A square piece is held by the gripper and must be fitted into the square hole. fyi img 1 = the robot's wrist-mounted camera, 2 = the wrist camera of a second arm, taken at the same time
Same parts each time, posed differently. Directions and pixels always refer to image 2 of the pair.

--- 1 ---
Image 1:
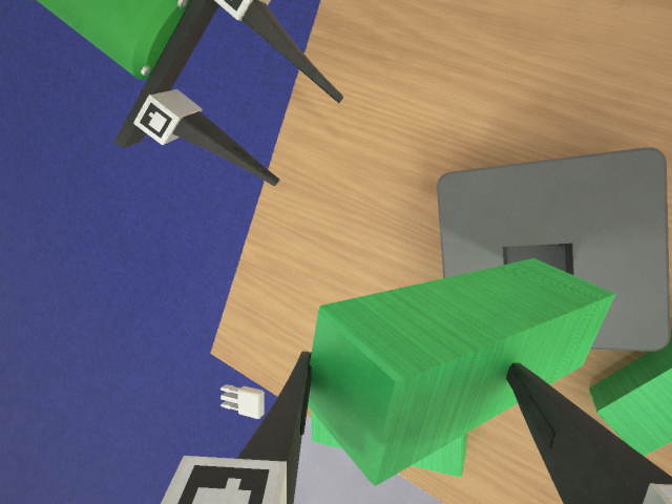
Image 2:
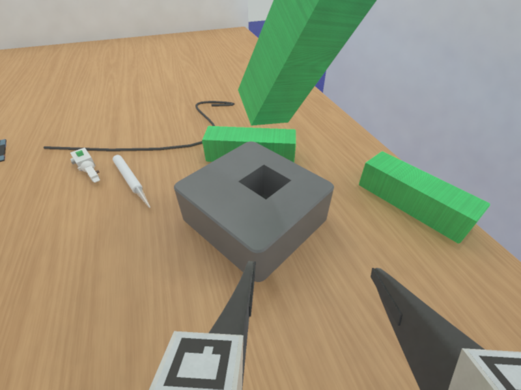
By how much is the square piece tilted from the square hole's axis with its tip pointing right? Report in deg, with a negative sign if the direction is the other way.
-21

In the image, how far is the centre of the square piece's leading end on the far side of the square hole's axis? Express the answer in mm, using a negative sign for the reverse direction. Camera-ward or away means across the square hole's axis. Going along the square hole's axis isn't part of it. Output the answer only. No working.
4.3

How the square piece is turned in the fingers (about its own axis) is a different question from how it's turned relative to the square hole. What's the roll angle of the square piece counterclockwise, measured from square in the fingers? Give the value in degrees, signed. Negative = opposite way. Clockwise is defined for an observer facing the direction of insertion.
-11

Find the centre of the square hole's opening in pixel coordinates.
[264, 180]

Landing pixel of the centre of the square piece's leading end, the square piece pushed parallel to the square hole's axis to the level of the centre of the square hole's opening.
[262, 177]

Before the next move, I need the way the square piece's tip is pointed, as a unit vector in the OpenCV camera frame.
[-0.35, 0.38, 0.86]

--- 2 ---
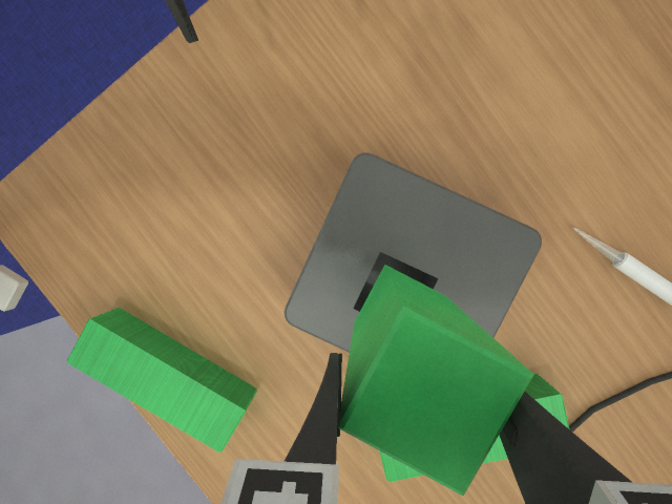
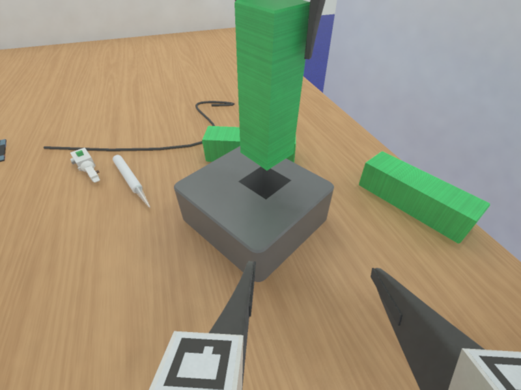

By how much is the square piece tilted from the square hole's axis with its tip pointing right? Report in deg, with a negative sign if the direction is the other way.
-1

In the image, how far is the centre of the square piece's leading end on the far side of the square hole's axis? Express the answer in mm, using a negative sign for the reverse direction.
1.7

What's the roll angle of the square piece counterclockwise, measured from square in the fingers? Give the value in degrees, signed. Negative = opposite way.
-24

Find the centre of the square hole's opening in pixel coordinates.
[264, 180]

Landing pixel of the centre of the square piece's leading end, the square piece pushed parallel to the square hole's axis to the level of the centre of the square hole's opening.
[266, 179]

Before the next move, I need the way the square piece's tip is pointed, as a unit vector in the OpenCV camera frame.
[-0.02, 0.69, 0.72]

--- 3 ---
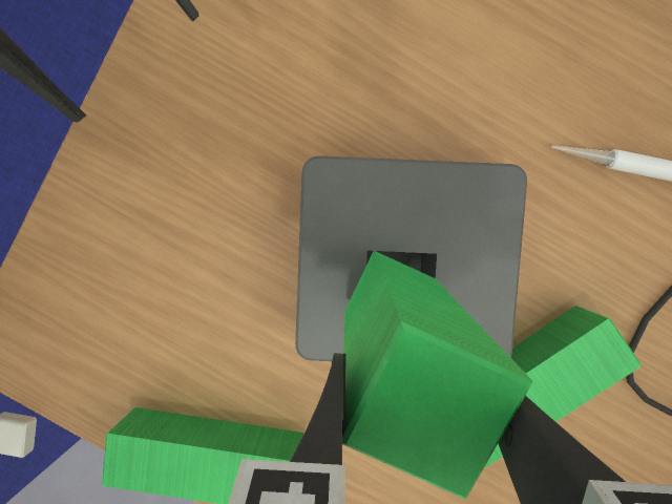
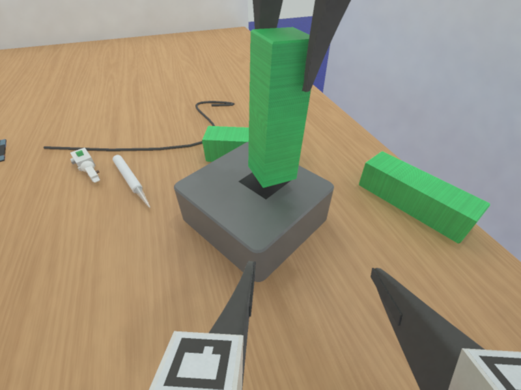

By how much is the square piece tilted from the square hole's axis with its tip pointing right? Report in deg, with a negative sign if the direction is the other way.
-3

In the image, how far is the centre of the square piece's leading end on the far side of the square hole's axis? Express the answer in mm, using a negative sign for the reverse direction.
-2.9

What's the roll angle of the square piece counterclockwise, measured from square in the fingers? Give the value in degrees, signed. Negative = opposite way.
-22

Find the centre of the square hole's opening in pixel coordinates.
[264, 180]

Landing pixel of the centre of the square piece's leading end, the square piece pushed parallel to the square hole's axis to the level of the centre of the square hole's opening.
[271, 183]

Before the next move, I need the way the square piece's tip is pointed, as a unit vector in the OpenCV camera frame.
[-0.04, 0.74, 0.67]

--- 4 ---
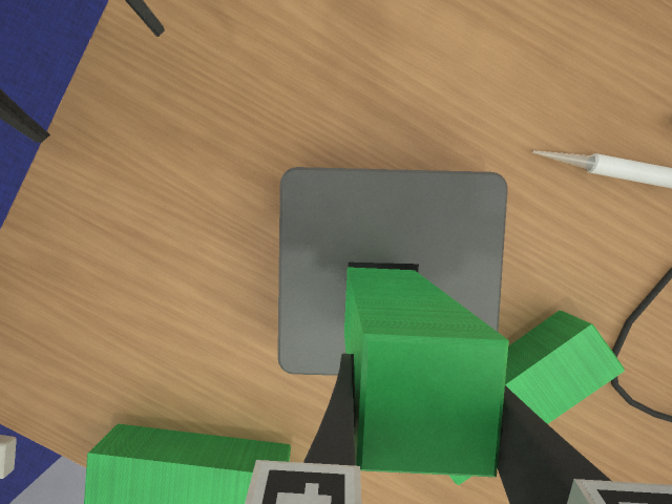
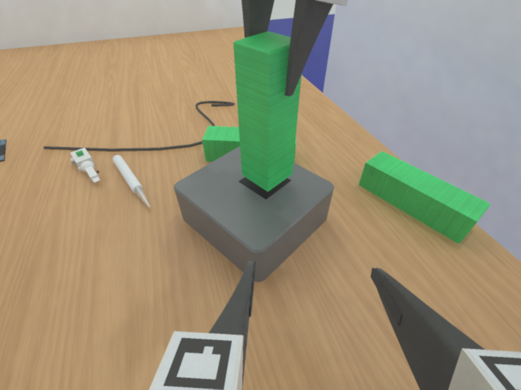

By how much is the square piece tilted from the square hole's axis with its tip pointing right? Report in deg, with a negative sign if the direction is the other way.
0

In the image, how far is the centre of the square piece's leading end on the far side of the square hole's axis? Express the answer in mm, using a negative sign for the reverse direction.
-1.6

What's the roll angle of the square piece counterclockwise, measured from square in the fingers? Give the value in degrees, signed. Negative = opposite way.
0

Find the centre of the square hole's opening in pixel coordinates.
[264, 180]

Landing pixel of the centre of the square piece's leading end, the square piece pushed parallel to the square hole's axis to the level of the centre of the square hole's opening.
[267, 182]

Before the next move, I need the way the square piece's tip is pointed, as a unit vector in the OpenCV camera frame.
[0.01, 0.72, 0.69]
